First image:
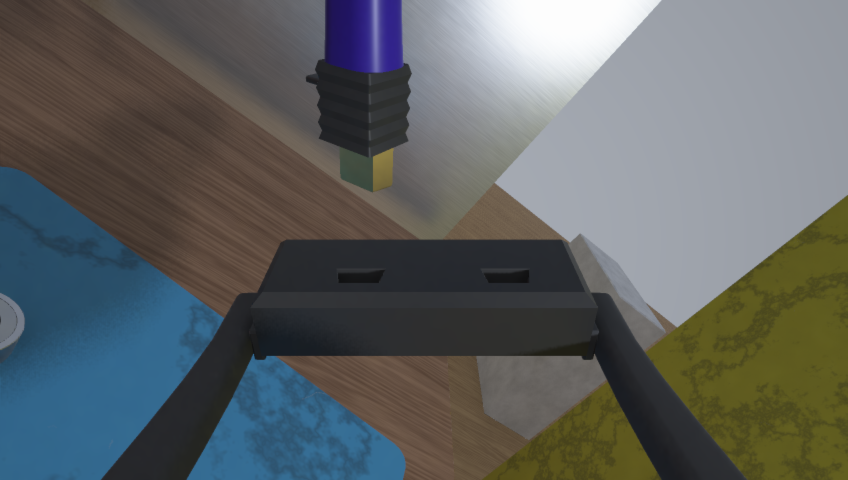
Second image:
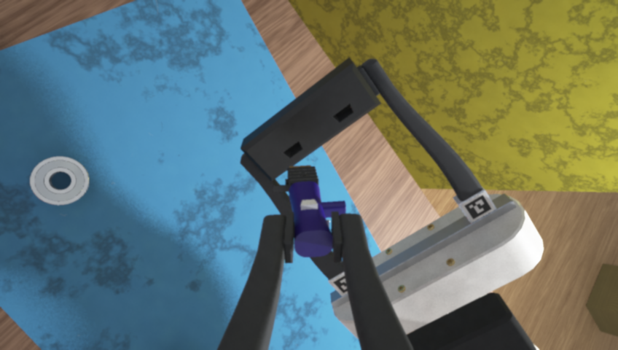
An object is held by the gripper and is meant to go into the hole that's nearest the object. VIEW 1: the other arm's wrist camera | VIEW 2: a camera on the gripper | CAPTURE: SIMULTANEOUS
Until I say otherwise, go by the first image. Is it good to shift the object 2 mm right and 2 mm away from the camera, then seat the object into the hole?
Not yet. That move goes the wrong way. Tilt the object's tail end 3° left, pivoting on its leading end. Twist it 36° counterclockwise, as seen from its tail end. Shift the object 2 mm left and 2 mm away from the camera. Then push it straight in.
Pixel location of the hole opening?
(359, 275)
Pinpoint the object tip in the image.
(364, 182)
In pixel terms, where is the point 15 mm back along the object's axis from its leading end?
(364, 103)
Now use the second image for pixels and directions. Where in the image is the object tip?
(300, 169)
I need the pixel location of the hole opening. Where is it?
(293, 150)
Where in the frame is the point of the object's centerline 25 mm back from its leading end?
(305, 196)
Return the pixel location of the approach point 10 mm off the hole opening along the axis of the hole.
(293, 158)
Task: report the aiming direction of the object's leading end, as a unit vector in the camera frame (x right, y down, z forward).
[-0.10, -0.45, 0.89]
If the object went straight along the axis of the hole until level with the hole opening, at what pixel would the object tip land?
(299, 149)
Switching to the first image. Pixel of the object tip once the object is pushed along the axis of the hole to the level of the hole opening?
(371, 279)
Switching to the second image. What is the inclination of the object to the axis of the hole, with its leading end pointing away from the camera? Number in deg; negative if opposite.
1
